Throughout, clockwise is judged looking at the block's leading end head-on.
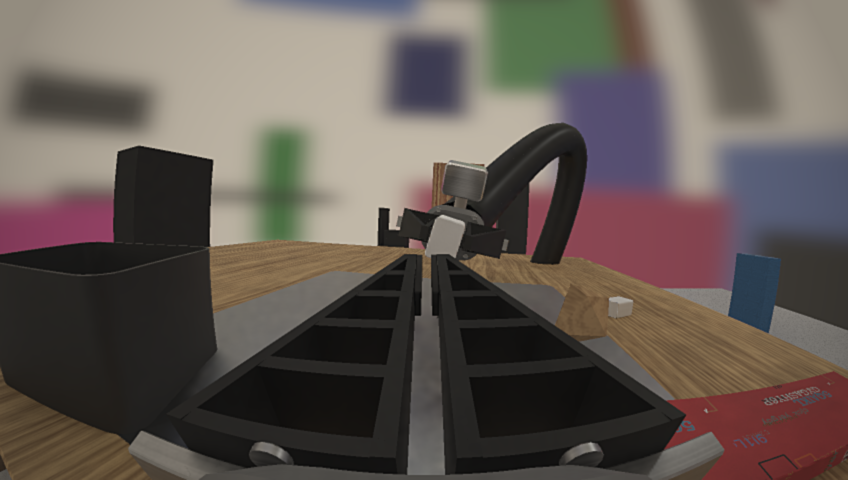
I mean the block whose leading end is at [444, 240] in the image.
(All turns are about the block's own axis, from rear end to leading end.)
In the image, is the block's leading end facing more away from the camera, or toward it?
toward
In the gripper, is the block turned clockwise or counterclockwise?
clockwise
